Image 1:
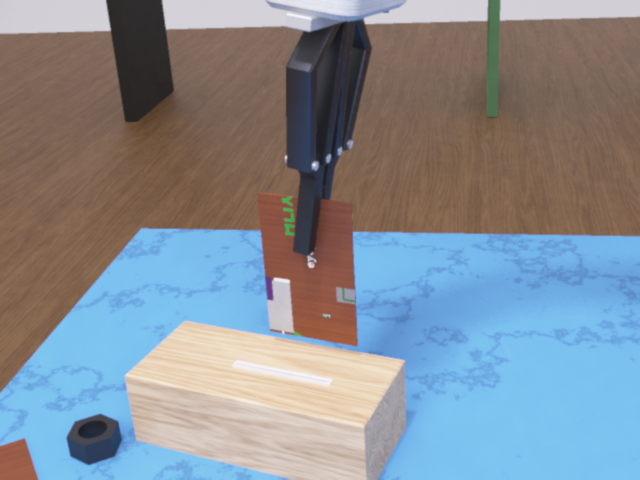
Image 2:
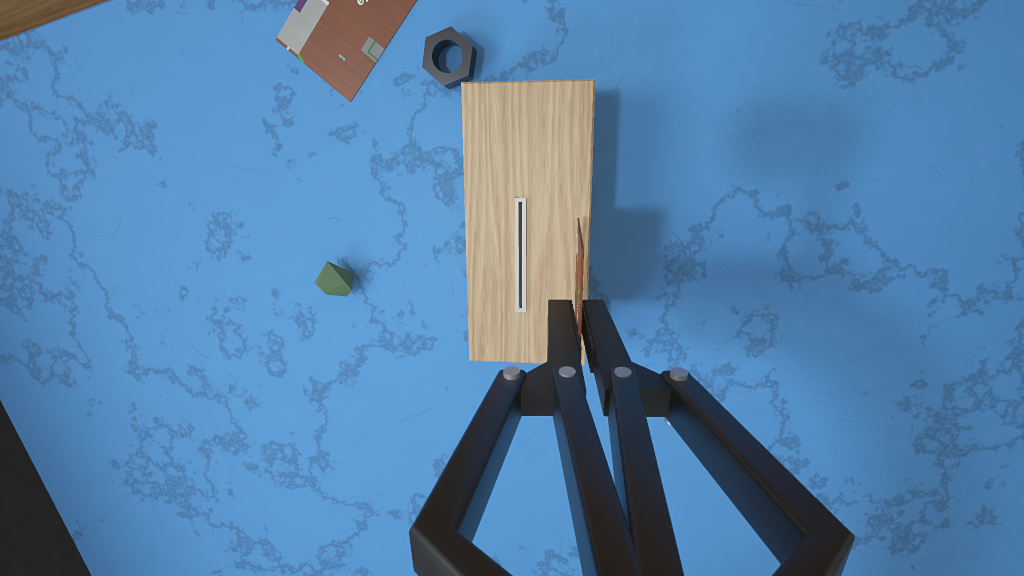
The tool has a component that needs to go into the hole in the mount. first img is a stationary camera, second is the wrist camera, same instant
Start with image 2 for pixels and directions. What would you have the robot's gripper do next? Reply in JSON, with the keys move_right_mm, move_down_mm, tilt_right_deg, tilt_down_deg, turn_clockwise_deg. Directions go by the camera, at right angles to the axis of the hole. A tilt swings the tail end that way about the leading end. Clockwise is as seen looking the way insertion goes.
{"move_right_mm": -28.3, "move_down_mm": -6.5, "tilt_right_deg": 0, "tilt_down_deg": 0, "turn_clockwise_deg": 0}
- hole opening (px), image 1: (281, 372)
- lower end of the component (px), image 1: (313, 338)
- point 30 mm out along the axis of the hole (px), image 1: (277, 324)
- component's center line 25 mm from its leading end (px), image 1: (310, 299)
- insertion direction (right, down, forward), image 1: [0.06, 0.91, 0.42]
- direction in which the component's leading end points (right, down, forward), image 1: [0.06, 0.91, 0.42]
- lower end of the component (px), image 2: (576, 273)
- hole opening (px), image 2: (520, 256)
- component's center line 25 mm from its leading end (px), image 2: (577, 285)
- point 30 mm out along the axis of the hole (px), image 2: (513, 269)
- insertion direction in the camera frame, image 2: [0.11, -0.24, 0.96]
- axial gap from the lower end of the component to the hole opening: 6.0 mm
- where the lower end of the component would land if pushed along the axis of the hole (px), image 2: (576, 270)
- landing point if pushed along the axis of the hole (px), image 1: (313, 347)
